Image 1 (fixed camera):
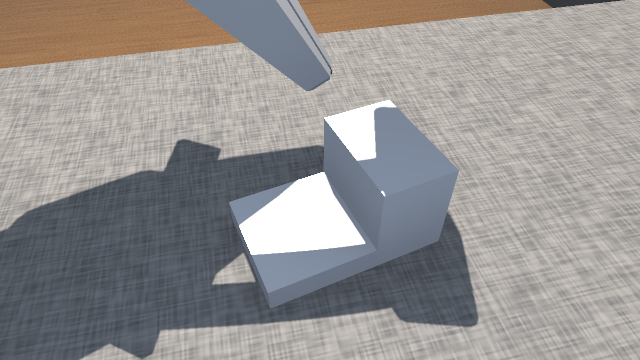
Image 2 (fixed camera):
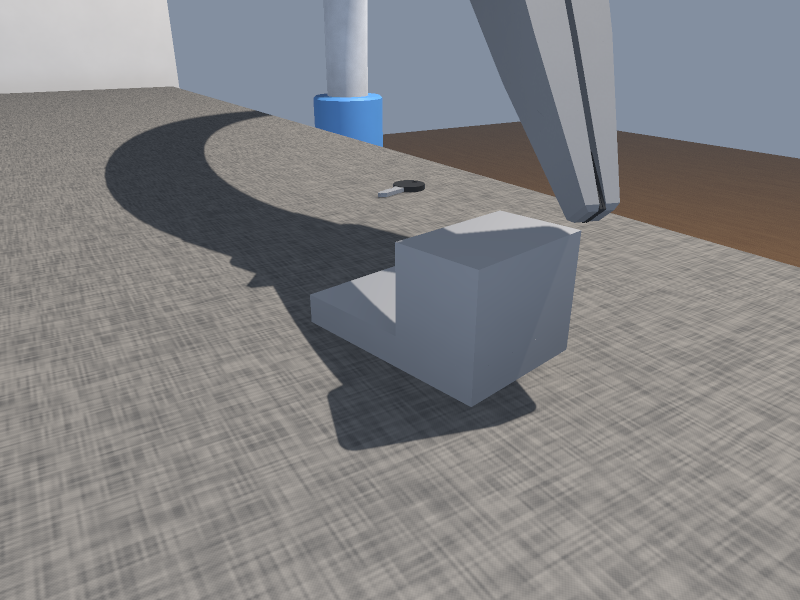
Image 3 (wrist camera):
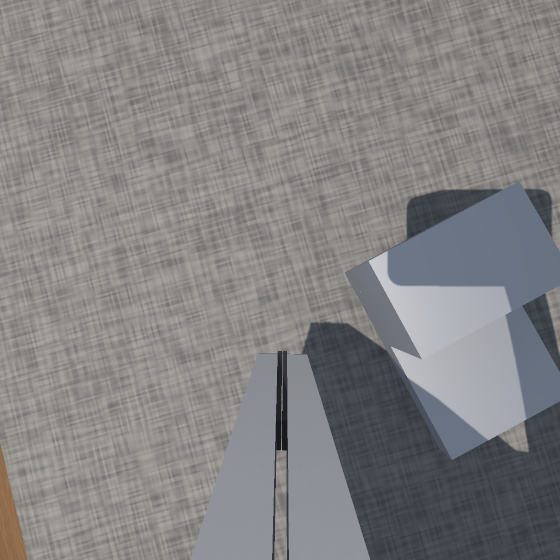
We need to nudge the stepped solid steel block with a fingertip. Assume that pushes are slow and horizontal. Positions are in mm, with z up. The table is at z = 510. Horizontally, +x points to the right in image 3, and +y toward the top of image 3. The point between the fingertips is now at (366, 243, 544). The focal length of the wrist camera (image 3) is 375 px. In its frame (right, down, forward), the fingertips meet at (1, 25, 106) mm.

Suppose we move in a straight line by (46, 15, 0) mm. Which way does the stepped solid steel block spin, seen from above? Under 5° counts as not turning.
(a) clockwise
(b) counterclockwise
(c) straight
c

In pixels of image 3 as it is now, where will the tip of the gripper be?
(445, 314)

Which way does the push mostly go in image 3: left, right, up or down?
right

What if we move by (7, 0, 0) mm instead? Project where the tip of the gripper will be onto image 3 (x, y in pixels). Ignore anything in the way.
(305, 366)

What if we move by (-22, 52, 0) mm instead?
(208, 185)
